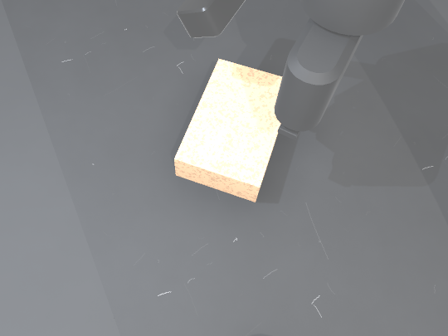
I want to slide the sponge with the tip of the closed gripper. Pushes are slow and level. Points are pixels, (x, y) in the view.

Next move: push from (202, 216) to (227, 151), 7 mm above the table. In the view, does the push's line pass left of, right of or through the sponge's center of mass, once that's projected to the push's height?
Through it

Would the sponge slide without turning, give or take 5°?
Yes
